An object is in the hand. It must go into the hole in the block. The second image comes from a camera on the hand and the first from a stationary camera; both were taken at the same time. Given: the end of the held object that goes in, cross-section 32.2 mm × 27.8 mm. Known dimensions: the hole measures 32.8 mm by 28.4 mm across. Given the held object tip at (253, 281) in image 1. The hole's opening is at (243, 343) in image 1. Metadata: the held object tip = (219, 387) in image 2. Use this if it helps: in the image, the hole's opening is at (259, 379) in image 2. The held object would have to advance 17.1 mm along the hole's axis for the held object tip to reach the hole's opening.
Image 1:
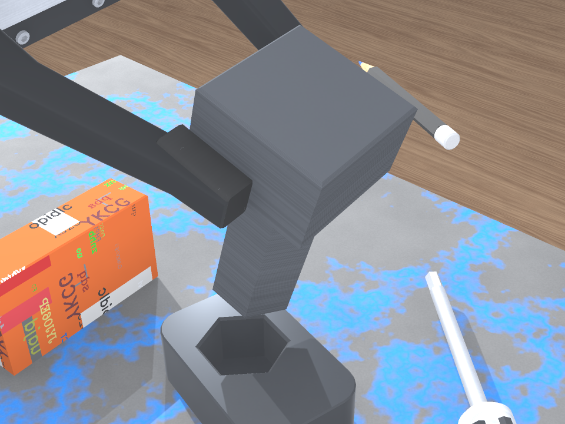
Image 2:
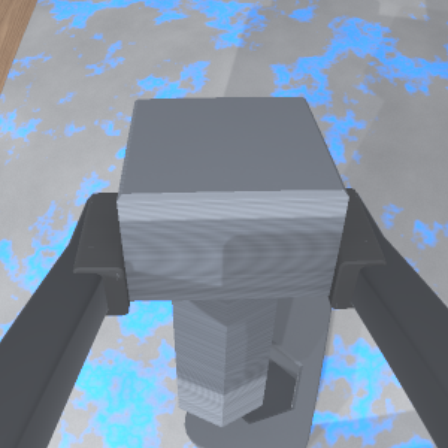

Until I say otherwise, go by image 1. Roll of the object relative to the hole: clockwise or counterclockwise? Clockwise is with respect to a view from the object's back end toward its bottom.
Counterclockwise
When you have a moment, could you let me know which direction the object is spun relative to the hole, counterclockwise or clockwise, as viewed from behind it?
Counterclockwise
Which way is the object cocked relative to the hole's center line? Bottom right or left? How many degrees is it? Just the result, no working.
Left, 11 degrees
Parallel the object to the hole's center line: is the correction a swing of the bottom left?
No
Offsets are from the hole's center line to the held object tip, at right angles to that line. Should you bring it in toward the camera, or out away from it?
In toward the camera
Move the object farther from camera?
No
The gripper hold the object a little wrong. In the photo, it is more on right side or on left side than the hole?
Right side
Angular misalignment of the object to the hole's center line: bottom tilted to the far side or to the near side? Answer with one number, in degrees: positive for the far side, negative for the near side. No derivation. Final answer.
18
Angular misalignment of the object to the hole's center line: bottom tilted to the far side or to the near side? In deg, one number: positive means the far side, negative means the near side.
18
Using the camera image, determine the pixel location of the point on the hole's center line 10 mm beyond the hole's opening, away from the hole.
(242, 323)
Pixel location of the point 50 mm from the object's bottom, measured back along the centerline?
(279, 198)
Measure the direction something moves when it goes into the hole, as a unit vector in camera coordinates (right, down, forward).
[0.01, 0.82, 0.57]
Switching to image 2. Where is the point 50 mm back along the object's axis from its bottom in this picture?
(223, 283)
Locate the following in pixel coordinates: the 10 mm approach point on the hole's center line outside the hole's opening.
(259, 372)
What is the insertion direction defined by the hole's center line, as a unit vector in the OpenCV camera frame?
[0.11, 0.52, 0.85]
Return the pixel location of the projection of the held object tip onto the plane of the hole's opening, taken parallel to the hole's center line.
(222, 398)
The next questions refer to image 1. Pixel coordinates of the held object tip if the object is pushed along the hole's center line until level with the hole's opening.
(255, 316)
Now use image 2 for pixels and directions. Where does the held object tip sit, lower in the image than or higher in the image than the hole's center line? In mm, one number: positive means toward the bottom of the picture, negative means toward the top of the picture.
6.7
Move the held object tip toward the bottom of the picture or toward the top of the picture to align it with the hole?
Up
